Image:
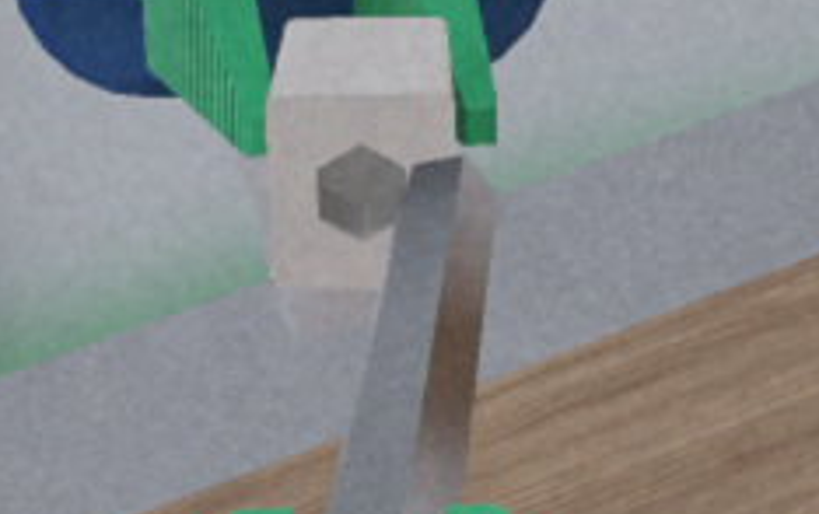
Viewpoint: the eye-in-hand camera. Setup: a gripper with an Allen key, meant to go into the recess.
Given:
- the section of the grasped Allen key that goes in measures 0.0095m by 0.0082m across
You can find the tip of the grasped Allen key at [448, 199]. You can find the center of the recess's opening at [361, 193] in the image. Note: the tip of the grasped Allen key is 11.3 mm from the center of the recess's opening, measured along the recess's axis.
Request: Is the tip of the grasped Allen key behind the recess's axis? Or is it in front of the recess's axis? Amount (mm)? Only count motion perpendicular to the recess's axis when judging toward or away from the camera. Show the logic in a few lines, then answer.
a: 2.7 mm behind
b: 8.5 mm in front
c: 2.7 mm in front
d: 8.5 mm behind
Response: Tip at [448, 199], recess at [361, 193]
Gap along the axis ≈ 11.3 mm
Pushed straight in, it lands at [445, 165]
Its miss has a component of 26.8 px toward the viewer
Scale that way ≈ 10.08 px/mm
Offset = 26.8 / 10.08 = 2.7 mm
Answer: c

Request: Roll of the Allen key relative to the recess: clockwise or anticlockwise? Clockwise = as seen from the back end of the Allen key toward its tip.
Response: Clockwise

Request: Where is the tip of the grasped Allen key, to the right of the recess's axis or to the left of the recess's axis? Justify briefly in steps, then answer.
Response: Tip at [448, 199], recess at [361, 193]
Gap along the axis ≈ 11.3 mm
Pushed straight in, it lands at [445, 165]
Its miss has a component of 84.1 px to the right
Scale that way ≈ 10.3 px/mm
Offset = 84.1 / 10.3 = 8.2 mm
Answer: Right

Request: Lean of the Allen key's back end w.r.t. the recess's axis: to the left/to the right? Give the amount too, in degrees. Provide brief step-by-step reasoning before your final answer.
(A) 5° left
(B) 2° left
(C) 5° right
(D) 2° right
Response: Tip at [448, 199]
50 mm back along its center line: [401, 460]
If it were straight, that would be at [464, 406]
The difference has a component of 62.1 px to the left
At about 14.42 px/mm, that's 62.1 / 14.42 = 4.3 mm
Its back end leans asin(4.3 / 50) = 5° that way, so its tip points to the right
Answer: A

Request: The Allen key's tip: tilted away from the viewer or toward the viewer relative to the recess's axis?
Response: Toward

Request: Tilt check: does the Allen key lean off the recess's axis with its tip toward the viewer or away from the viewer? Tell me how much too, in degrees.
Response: Toward, 5°
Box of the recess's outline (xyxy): [316, 146, 406, 240]
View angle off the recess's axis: 16°
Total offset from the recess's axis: 8.6 mm
